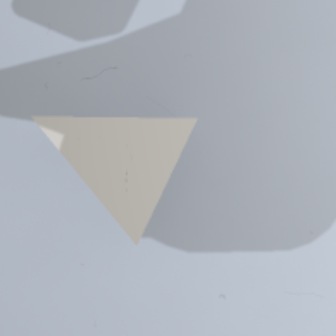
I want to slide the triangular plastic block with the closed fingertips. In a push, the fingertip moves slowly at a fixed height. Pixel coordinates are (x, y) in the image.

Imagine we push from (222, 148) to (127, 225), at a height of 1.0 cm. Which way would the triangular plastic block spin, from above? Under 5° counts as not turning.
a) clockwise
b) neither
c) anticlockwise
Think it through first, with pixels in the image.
In the image, it goes mostly left.
The center of mass is at (120, 161).
The push's line passes below the center of mass.
Pushing left, below the center of mass, turns it clockwise.
Answer: a
